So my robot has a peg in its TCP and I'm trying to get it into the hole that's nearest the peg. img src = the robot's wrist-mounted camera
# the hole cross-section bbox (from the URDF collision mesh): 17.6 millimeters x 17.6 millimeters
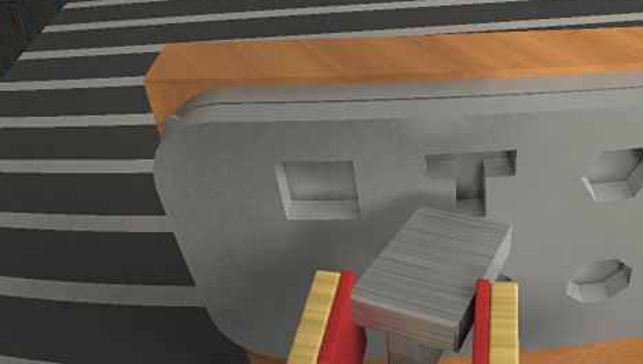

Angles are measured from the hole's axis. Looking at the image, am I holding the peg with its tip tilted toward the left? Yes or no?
No
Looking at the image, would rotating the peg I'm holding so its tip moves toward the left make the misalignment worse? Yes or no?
No
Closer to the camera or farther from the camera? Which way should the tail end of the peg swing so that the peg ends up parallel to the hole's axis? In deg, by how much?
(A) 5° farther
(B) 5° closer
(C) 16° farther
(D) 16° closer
C
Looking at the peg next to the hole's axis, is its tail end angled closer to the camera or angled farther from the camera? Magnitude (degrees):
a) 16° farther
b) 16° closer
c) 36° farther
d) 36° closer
b
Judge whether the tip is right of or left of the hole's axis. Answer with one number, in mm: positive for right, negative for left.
-2.5
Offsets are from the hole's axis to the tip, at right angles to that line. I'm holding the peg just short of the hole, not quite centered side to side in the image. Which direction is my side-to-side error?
Leftward.
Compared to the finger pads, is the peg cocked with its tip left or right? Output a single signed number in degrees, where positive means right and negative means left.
15
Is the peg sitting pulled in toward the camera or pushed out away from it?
Pushed out away from the camera, 2.3 mm.
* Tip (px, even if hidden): [464, 252]
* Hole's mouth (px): [470, 186]
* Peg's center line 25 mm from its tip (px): [411, 337]
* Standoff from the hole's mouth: 15.3 mm
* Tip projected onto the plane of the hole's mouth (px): [459, 196]
